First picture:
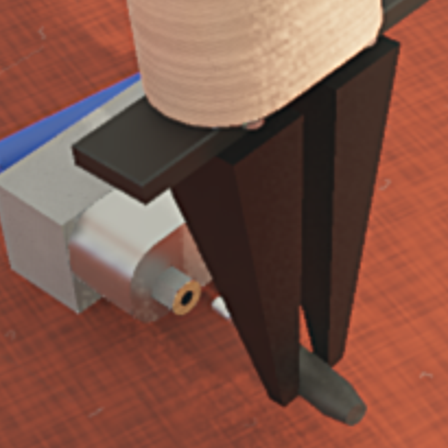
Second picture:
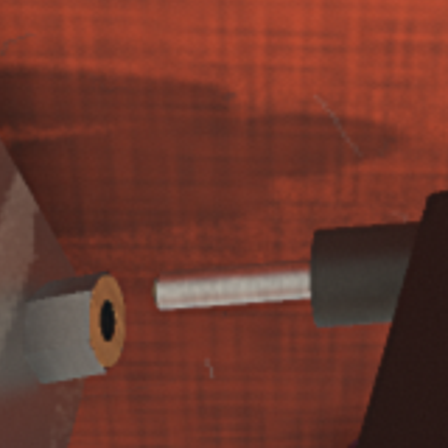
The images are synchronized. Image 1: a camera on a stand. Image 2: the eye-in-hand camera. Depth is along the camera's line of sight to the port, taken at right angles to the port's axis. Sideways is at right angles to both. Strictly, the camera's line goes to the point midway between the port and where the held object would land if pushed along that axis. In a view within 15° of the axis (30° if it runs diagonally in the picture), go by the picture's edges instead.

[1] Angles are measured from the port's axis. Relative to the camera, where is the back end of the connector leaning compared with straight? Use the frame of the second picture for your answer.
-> Away from the camera

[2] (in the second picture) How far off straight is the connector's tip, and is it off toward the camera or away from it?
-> 4°, toward the camera

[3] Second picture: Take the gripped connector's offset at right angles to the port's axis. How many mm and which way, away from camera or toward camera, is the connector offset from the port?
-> 2.8 mm toward the camera.

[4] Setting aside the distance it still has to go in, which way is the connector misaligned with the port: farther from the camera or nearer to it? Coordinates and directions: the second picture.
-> Nearer

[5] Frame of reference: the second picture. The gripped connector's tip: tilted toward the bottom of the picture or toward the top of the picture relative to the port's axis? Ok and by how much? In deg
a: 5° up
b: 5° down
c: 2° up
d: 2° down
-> a

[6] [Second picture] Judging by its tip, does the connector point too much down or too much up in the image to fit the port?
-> up
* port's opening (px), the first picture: [186, 297]
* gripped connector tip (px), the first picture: [216, 302]
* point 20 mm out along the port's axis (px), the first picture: [244, 334]
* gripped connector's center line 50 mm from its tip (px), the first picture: [348, 407]
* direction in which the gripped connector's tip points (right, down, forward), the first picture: [-0.69, -0.50, 0.53]
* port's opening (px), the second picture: [107, 320]
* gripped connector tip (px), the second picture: [157, 290]
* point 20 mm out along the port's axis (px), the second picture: [279, 289]
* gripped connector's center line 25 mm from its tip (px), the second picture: [381, 272]
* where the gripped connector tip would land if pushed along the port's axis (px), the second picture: [95, 301]
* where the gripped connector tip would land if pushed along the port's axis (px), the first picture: [196, 289]
